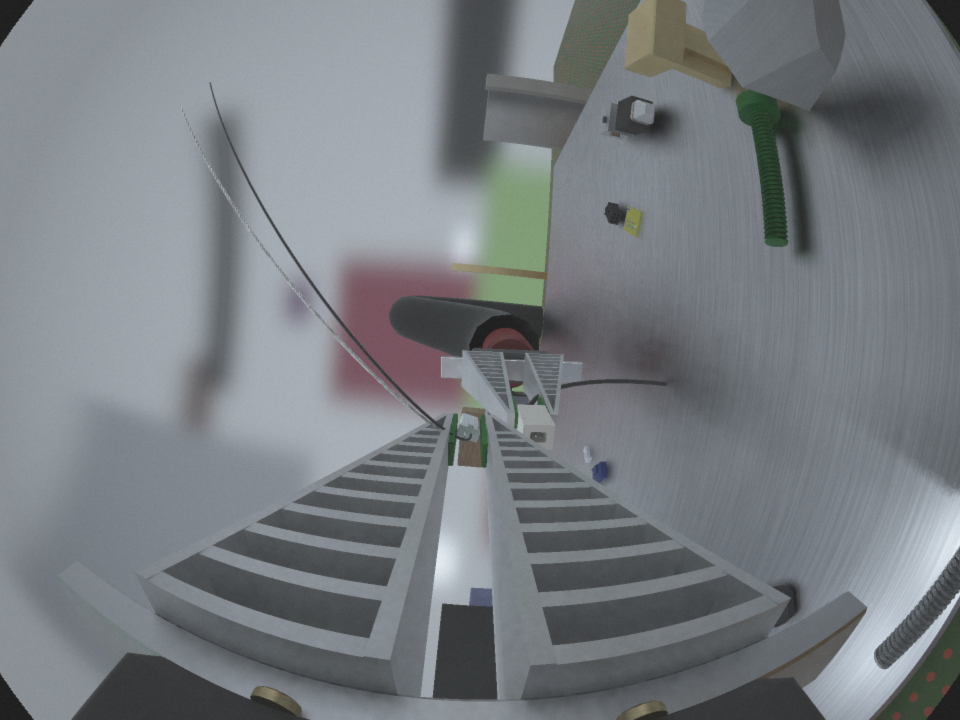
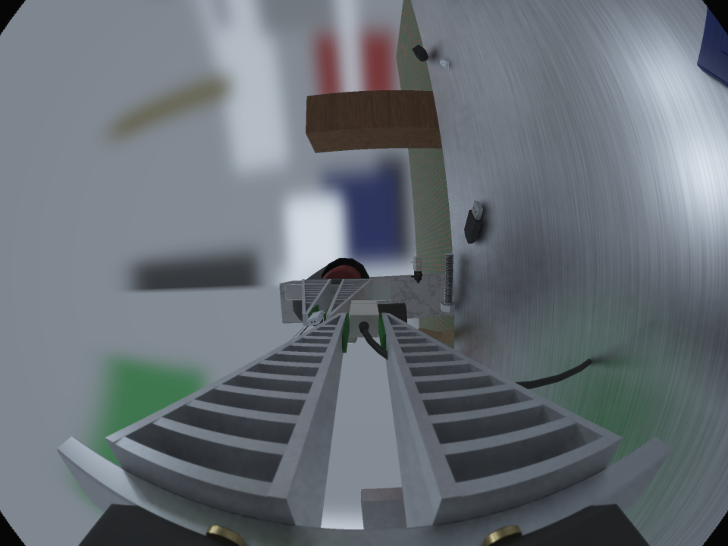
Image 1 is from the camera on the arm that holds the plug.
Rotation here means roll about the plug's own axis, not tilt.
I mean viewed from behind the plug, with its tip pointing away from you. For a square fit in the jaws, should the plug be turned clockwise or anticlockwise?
anticlockwise
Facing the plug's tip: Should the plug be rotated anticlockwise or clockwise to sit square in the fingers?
clockwise
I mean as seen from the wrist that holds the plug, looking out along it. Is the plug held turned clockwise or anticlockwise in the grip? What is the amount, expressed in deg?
clockwise, 16°
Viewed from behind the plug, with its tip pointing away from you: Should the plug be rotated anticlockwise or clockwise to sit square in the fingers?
anticlockwise
